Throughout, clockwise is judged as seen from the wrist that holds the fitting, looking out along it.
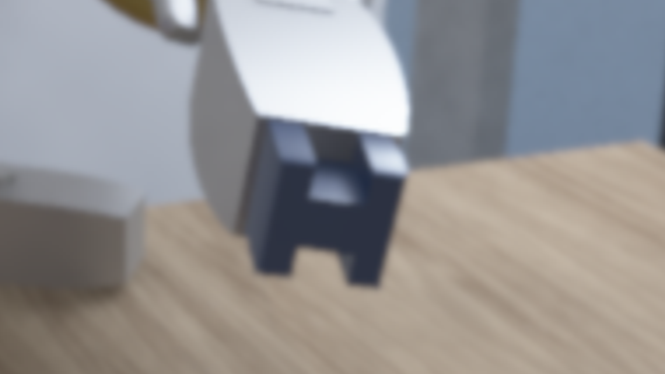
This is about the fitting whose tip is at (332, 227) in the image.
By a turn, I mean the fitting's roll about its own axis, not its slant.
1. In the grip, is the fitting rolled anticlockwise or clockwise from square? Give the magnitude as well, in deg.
Clockwise, 8.1°
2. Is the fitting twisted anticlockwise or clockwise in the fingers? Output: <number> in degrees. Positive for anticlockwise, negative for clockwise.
-8.1
